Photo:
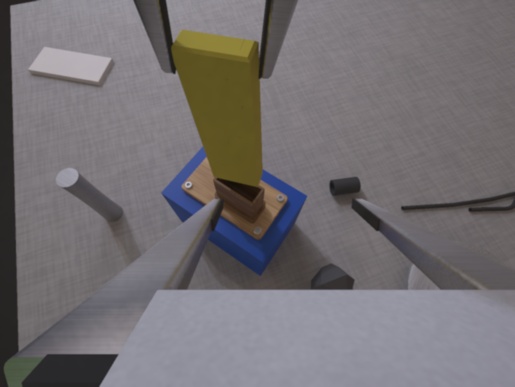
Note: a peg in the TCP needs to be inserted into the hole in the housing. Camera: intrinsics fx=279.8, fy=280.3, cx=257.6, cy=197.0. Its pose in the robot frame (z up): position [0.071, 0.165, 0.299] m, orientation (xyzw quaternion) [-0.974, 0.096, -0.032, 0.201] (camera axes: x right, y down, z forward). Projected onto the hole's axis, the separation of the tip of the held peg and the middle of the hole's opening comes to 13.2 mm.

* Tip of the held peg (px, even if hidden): [238, 175]
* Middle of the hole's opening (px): [238, 184]
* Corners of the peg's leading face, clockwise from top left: [220, 165], [260, 174], [257, 186], [216, 176]
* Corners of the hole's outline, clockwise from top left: [225, 167], [261, 189], [252, 202], [215, 179]
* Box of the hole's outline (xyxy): [215, 167, 261, 202]
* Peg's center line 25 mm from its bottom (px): [234, 154]
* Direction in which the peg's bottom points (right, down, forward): [0.03, 0.43, 0.90]
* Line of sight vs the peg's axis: 31 degrees
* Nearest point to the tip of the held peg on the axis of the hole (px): [237, 175]
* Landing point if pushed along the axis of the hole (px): [239, 184]
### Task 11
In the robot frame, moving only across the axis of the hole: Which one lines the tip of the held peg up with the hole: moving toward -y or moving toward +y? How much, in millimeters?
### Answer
0 mm
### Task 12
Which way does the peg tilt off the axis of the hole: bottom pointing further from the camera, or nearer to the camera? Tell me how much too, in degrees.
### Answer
3 degrees nearer
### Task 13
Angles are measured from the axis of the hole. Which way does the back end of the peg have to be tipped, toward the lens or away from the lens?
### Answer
Toward the lens
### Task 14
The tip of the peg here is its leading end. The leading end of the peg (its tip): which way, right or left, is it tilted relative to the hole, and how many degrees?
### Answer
Right, 3°
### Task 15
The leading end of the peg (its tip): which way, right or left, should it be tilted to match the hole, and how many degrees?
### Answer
Left, 3°
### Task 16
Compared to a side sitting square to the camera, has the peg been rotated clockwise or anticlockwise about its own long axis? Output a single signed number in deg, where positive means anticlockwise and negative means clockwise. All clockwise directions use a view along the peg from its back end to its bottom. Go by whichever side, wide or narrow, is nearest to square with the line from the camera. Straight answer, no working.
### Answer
-27
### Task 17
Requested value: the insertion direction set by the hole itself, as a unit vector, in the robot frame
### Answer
[0.00, 0.00, -1.00]
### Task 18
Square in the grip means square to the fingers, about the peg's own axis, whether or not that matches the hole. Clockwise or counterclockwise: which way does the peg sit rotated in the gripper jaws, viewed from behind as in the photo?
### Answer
Clockwise
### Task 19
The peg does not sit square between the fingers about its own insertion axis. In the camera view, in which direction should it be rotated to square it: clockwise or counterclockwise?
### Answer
Counterclockwise
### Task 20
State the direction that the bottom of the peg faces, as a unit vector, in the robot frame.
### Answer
[0.05, -0.05, -1.00]
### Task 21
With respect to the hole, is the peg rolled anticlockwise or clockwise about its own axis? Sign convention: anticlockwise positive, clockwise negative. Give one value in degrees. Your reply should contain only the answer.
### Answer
18
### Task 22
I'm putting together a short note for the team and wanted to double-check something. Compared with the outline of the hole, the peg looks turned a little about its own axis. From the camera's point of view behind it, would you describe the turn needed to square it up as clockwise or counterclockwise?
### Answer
Clockwise
